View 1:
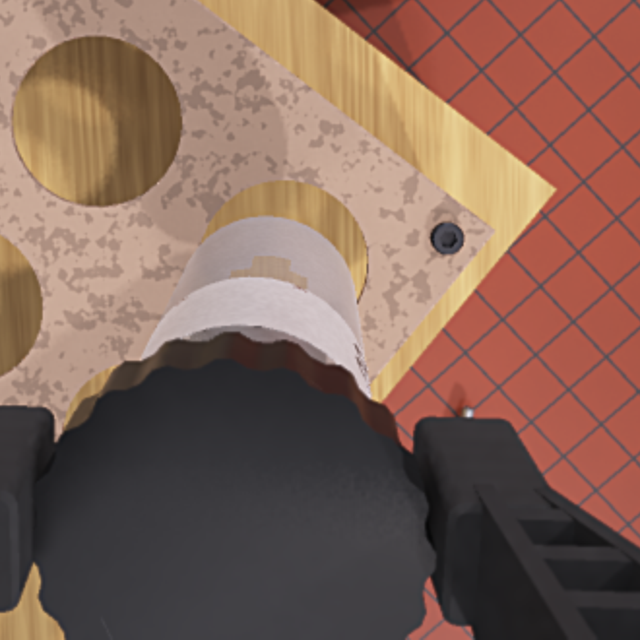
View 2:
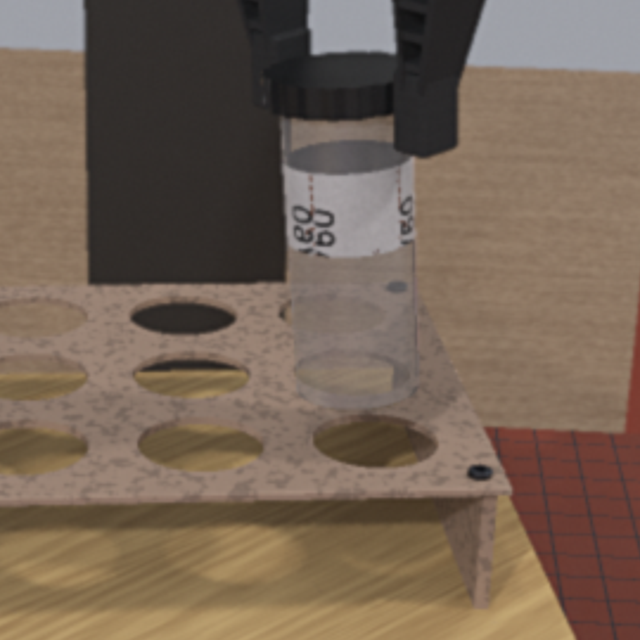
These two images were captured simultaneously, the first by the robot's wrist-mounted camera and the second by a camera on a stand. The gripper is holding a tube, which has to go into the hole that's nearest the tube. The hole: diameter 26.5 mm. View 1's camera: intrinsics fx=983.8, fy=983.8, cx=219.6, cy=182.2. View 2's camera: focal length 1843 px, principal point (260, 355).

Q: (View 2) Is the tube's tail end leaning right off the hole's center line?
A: no
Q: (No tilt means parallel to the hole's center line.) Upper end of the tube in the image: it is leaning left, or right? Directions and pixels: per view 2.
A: left
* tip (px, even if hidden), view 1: (267, 300)
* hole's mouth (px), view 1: (283, 264)
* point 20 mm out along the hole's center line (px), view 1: (289, 295)
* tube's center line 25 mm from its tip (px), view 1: (257, 362)
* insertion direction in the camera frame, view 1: [0.02, -0.13, 0.99]
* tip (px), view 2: (358, 389)
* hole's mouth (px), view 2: (375, 440)
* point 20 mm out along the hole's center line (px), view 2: (379, 351)
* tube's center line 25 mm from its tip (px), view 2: (353, 274)
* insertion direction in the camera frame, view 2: [-0.02, 0.92, 0.39]
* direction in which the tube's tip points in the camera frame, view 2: [0.06, 0.93, 0.37]
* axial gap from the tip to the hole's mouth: 11.5 mm
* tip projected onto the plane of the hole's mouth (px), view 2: (355, 439)
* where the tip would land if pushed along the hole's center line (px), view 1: (265, 282)
